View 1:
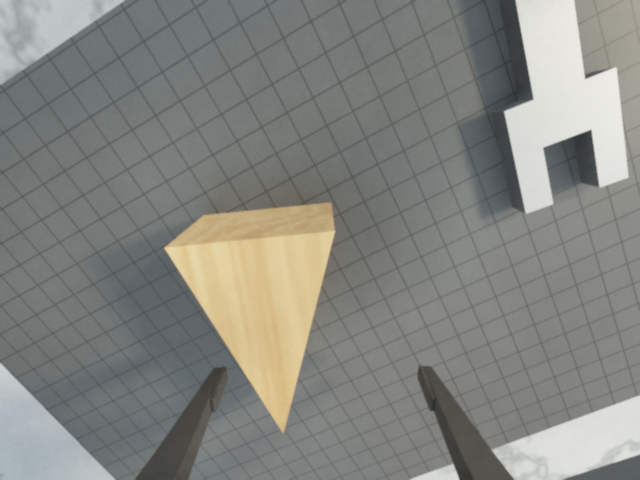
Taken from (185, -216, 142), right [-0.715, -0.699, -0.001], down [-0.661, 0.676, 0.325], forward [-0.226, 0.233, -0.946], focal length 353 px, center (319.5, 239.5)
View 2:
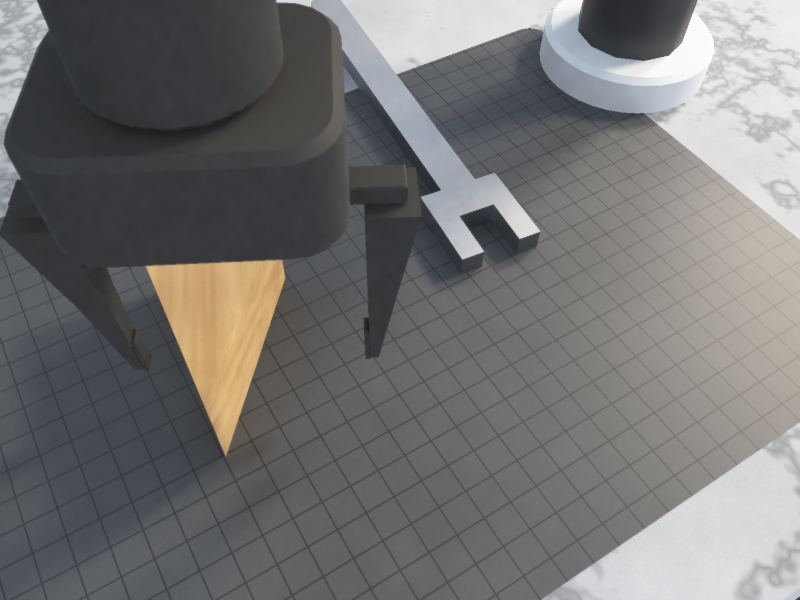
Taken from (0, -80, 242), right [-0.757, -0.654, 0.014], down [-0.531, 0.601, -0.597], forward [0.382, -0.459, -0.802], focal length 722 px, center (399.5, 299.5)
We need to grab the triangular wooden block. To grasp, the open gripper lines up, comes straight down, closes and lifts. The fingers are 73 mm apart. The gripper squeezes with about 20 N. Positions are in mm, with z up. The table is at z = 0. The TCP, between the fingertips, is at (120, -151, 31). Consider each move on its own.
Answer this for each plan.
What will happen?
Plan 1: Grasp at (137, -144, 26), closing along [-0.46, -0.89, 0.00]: It's held firmly, and lifts cleanly.
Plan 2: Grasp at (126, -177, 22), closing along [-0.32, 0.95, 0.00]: The fingers miss it, and close on air.
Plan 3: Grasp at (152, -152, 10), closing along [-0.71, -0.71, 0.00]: It's held firmly, and lifts cleanly.
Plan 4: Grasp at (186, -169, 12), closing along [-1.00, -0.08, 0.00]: A finger hits the triangular wooden block on the way in.
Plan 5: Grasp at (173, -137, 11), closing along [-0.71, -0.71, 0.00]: A finger hits the triangular wooden block on the way in.
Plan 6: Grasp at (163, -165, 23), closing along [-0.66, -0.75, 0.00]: It's held firmly, and lifts cleanly.
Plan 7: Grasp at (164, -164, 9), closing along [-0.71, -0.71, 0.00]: It's held firmly, and lifts cleanly.
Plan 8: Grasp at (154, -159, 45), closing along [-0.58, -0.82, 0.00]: The fingers miss it, and close on air.
